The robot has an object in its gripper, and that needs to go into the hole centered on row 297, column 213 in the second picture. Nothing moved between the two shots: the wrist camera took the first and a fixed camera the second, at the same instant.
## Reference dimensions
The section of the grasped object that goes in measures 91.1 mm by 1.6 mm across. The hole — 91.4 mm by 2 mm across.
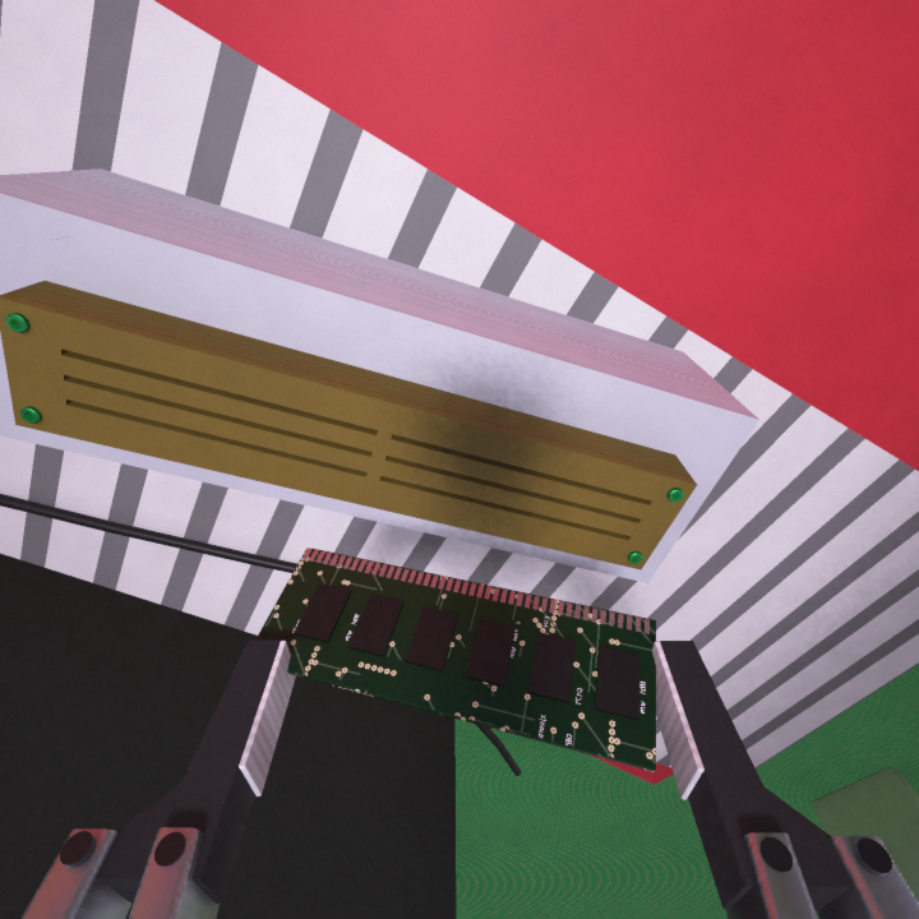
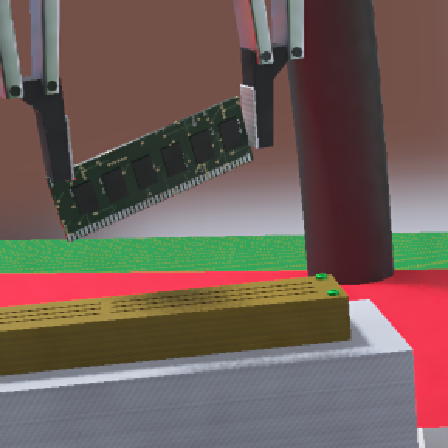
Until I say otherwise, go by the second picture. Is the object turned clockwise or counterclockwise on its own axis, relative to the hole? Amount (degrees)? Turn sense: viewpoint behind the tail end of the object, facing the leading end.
counterclockwise, 18°
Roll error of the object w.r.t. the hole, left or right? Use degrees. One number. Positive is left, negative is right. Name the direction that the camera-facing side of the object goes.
-18
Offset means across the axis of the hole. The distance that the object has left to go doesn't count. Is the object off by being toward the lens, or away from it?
Toward the lens, 2.3 mm.
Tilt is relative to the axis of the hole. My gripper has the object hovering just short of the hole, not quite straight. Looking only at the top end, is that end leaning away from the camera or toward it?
Toward the camera.
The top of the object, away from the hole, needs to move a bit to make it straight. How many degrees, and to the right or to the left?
10° to the right
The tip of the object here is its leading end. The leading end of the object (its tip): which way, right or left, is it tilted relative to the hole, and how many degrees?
Right, 10°
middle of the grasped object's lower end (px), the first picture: (468, 582)
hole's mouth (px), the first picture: (518, 491)
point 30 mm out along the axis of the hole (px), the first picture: (530, 551)
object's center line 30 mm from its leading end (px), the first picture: (435, 701)
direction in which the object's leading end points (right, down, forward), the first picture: [0.26, -0.70, 0.67]
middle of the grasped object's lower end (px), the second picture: (162, 200)
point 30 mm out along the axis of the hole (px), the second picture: (207, 231)
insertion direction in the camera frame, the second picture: [0.08, 0.98, 0.17]
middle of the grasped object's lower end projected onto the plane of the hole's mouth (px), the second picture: (171, 302)
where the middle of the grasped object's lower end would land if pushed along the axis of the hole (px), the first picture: (465, 481)
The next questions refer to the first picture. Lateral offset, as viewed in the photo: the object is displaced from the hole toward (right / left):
Left
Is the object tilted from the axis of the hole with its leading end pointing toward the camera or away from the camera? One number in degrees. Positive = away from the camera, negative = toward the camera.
-13
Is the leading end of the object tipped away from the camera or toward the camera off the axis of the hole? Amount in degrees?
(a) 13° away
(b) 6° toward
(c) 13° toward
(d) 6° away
c
